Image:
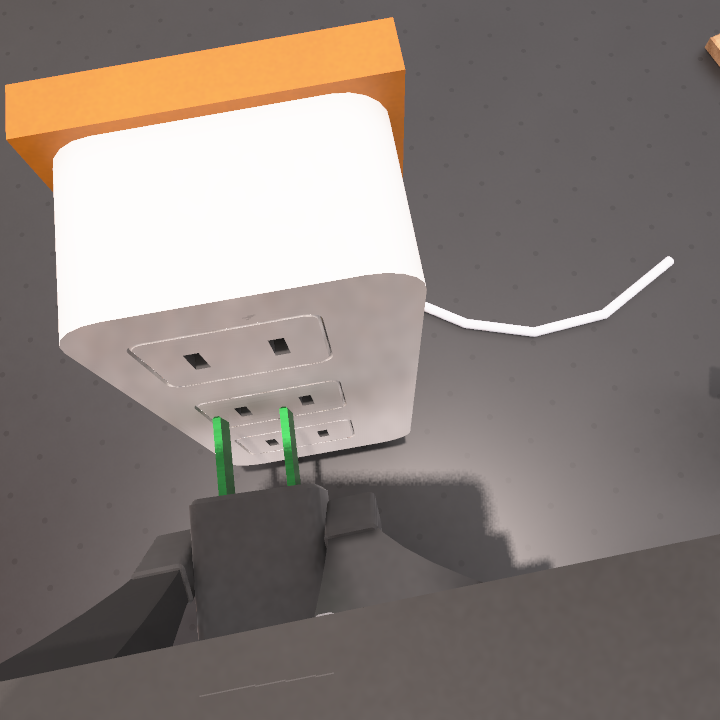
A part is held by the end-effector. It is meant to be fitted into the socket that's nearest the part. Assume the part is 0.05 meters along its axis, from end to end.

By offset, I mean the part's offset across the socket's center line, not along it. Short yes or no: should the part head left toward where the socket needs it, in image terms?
No
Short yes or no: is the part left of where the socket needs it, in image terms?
Yes
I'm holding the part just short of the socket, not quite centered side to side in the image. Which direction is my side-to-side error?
Leftward.
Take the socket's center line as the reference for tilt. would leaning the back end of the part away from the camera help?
no
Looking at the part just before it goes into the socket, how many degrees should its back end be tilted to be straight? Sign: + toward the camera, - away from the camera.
+4°
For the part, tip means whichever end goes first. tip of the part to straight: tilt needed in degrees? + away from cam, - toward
+4°
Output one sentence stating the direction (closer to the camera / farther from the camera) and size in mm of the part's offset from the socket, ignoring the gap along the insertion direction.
The part is 4.3 mm closer to the camera.
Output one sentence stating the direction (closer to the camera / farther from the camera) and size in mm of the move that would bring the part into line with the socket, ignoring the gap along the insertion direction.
Move it 4.3 mm farther from the camera.
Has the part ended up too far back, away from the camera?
No
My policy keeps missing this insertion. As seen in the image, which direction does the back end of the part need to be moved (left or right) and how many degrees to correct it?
Right, 2 degrees
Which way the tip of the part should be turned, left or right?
It should be turned to the left.
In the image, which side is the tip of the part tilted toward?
Right
